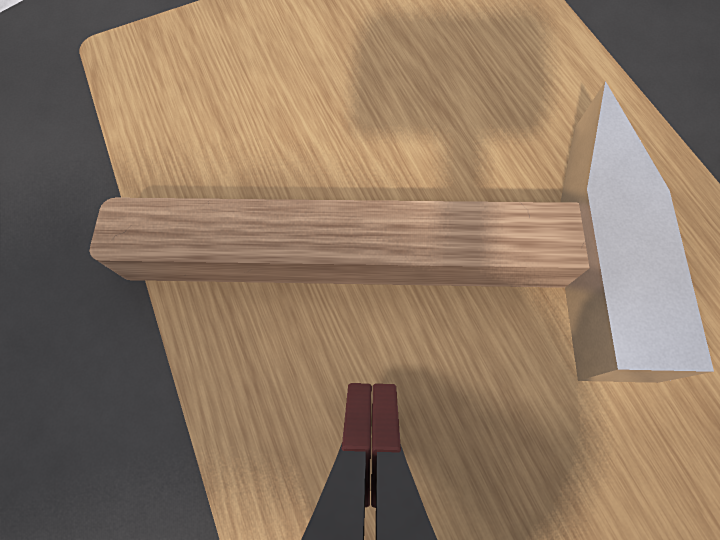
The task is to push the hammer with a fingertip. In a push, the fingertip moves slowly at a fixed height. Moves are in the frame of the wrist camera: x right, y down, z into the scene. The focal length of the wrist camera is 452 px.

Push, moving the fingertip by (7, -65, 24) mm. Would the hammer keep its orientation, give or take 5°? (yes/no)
no

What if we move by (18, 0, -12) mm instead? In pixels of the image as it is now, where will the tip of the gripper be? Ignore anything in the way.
(438, 422)
